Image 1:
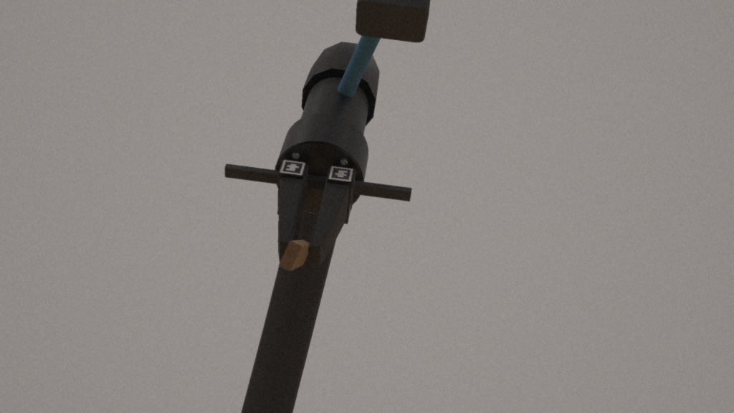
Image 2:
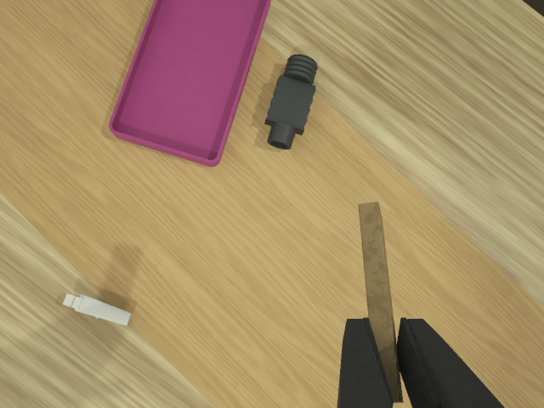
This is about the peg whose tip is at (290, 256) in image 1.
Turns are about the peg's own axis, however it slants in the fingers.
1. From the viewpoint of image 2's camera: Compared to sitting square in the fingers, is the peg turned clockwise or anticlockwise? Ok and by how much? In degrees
18° anticlockwise

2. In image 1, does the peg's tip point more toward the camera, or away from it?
toward
